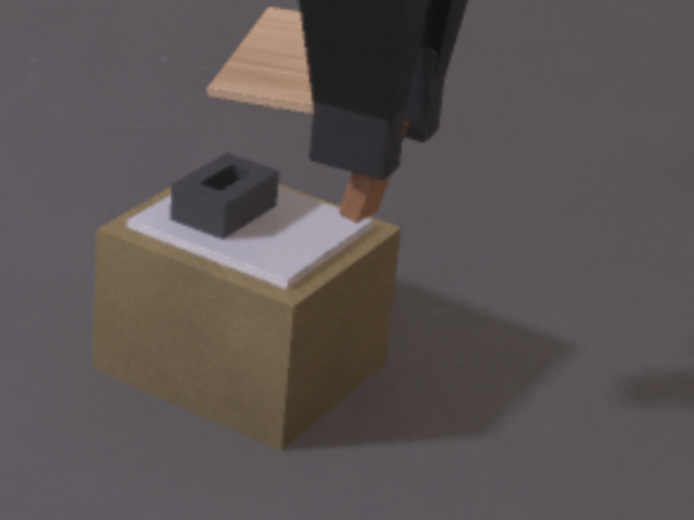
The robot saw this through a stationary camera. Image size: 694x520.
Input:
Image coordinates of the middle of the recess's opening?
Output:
x=226, y=177
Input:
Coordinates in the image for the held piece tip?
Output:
x=358, y=213
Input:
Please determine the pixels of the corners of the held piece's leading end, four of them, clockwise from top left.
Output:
x=339, y=215, x=359, y=203, x=376, y=211, x=357, y=223
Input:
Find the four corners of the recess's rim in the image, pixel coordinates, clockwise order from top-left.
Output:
x=198, y=183, x=231, y=163, x=253, y=171, x=220, y=191
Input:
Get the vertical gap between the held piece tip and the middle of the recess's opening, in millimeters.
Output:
4
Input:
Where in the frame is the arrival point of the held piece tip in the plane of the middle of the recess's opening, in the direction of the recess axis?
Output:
x=356, y=228
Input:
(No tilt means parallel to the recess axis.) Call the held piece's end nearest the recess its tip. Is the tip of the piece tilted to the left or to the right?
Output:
The tip is tilted to the left.
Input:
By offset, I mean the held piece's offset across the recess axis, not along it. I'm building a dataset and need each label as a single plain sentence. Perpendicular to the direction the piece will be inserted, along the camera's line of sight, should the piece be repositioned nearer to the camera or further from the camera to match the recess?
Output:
It should be repositioned further from the camera.
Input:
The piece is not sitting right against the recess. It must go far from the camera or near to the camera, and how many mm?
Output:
Far from the camera, by 22 mm.
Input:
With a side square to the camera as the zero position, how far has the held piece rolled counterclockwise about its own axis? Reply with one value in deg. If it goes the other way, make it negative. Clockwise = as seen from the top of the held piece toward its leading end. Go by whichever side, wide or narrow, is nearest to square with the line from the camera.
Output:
-16
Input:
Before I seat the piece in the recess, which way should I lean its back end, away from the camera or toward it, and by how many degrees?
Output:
Toward the camera, by 6 degrees.
